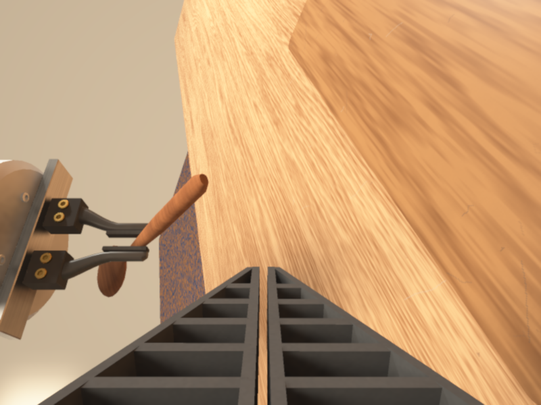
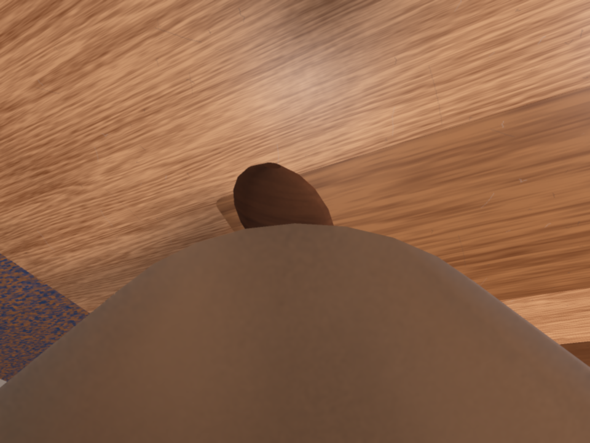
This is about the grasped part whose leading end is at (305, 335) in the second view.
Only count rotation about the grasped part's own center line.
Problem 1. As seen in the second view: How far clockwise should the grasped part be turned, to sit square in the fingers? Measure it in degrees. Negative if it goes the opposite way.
-20
